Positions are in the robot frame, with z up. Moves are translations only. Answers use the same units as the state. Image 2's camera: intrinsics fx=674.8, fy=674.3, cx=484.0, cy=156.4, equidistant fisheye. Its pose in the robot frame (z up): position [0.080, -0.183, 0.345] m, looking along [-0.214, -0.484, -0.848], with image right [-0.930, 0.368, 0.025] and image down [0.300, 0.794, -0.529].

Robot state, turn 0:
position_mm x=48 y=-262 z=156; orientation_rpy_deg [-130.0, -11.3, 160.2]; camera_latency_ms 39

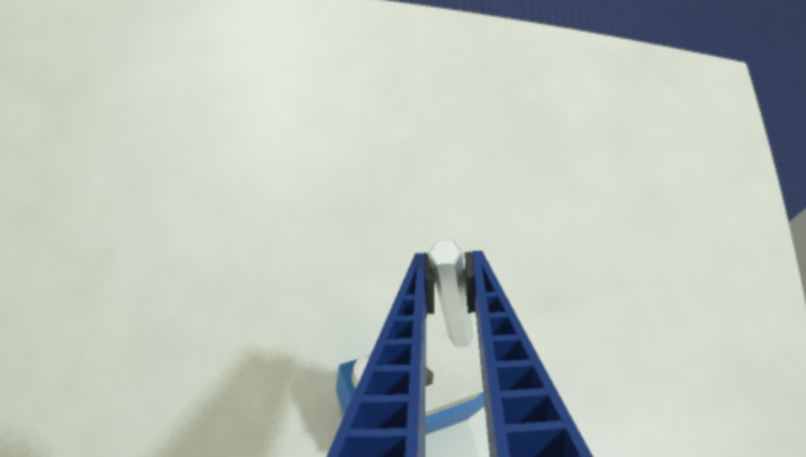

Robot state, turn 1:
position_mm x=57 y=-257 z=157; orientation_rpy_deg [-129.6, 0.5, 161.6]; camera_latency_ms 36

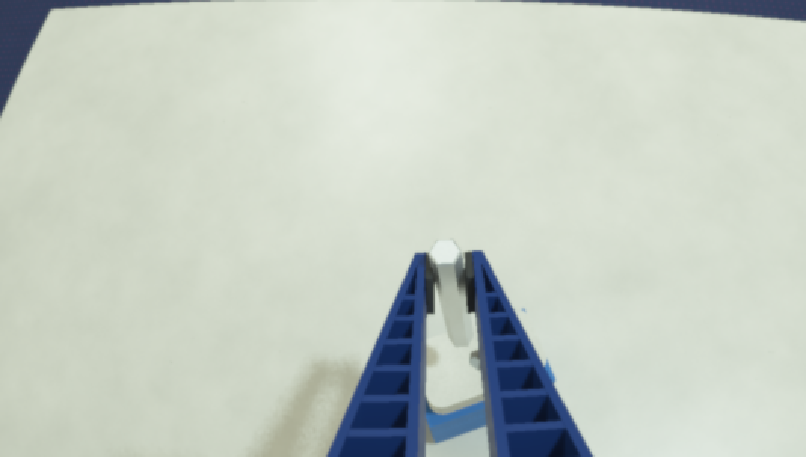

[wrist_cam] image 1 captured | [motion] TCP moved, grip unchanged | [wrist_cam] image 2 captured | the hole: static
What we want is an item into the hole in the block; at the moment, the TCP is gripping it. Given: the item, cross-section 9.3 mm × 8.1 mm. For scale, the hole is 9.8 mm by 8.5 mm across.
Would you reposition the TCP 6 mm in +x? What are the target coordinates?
x=63 y=-257 z=157
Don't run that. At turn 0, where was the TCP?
x=48 y=-262 z=156
